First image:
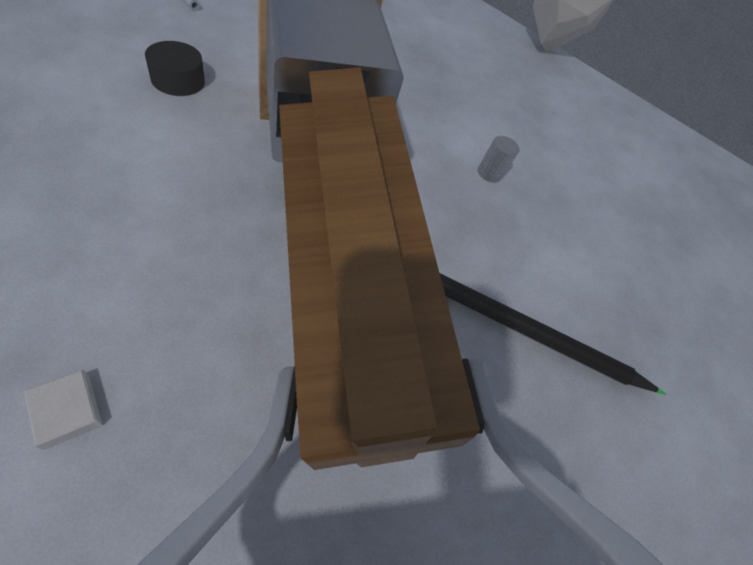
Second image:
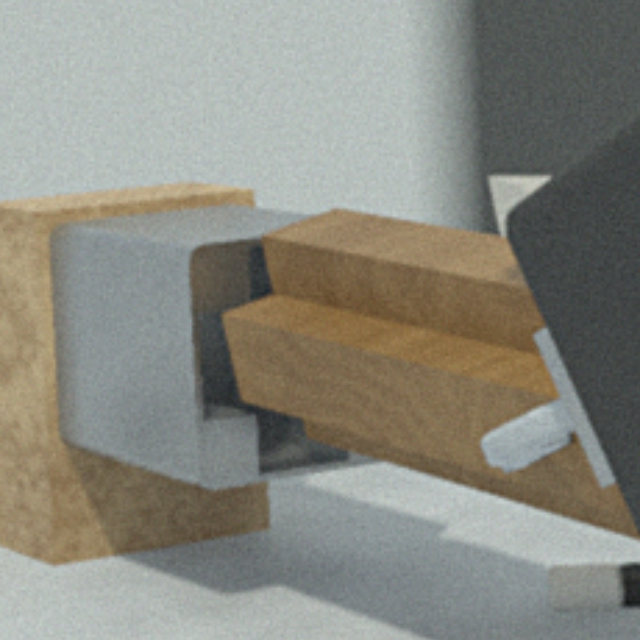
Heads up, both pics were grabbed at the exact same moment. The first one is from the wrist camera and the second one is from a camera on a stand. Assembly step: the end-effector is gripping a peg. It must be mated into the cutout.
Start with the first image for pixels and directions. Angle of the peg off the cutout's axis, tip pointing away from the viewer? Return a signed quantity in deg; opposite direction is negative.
-1

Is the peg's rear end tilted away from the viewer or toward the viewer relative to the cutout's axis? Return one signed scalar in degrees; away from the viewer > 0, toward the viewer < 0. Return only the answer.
1

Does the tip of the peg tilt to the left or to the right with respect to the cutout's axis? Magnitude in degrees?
1° right

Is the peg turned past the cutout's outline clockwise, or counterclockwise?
counterclockwise

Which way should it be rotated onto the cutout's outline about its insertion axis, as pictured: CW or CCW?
CW

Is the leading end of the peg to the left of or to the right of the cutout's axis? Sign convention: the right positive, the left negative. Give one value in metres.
0.002

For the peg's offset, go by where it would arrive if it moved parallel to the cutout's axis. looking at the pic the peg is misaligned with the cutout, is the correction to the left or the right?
to the left

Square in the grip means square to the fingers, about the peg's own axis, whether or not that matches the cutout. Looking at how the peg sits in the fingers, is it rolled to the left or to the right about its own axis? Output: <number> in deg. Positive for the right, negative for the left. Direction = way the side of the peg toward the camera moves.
2

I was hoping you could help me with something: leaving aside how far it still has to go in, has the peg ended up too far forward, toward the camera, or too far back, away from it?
forward

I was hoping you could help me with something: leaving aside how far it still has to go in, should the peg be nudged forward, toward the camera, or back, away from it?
back

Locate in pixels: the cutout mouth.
(333, 120)

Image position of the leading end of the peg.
(338, 117)

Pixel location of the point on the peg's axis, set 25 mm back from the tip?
(345, 166)

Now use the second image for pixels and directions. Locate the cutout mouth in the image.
(299, 354)

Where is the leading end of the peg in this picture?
(318, 322)

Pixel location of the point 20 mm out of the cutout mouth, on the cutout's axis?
(355, 366)

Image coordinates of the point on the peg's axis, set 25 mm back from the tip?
(389, 339)

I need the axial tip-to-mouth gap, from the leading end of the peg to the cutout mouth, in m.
0.008

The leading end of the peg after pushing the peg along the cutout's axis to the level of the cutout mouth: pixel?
(296, 317)

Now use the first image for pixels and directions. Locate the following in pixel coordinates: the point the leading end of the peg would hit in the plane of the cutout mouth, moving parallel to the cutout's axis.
(335, 104)
